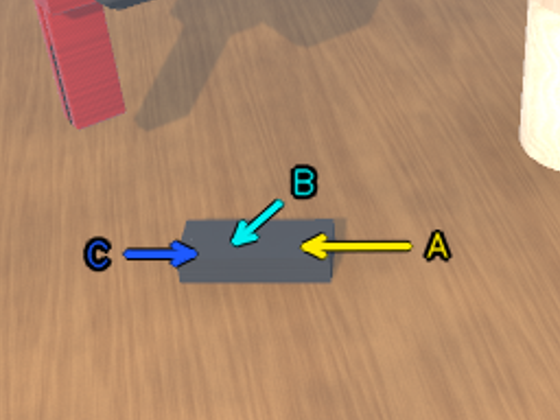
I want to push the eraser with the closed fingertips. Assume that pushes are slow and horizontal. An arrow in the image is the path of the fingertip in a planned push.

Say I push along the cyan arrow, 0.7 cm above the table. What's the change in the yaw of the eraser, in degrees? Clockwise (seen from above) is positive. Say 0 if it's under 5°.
-30
